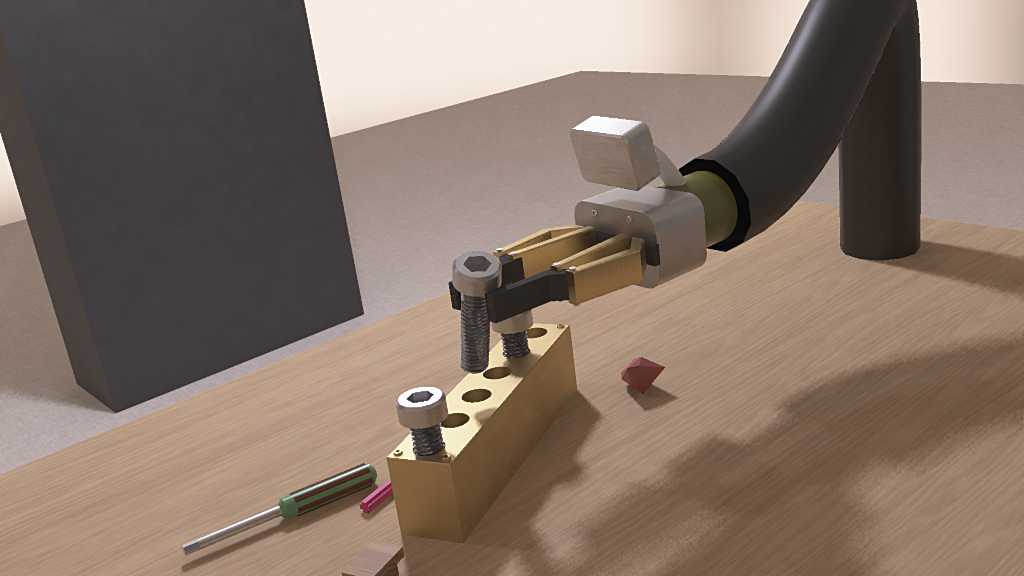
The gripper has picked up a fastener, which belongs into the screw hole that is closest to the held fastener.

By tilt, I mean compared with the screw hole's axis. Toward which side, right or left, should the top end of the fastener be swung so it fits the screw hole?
left

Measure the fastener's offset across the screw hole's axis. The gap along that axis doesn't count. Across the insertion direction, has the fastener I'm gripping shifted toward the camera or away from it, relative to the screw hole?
It has shifted toward the camera.

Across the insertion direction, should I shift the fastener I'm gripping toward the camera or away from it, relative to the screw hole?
I should shift it away from the camera.

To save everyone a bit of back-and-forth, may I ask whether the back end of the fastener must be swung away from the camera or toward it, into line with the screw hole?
Away

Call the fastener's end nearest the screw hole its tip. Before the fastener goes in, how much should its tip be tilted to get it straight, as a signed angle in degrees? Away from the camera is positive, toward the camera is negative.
-20°

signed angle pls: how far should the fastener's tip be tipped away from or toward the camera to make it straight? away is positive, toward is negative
-20°

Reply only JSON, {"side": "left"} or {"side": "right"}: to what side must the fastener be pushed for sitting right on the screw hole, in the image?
{"side": "left"}

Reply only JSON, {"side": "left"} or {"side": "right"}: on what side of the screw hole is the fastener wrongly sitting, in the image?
{"side": "right"}

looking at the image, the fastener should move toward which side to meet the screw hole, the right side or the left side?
the left side
